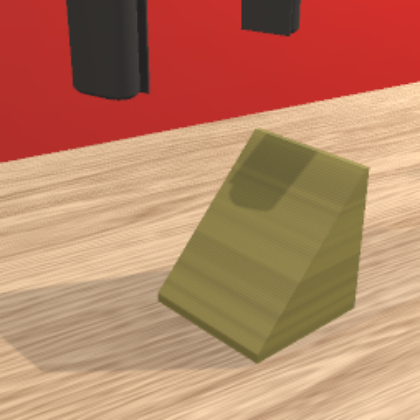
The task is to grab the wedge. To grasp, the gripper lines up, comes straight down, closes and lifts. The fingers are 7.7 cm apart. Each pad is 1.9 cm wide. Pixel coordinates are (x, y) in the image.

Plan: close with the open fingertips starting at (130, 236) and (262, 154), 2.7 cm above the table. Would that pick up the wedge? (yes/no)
no
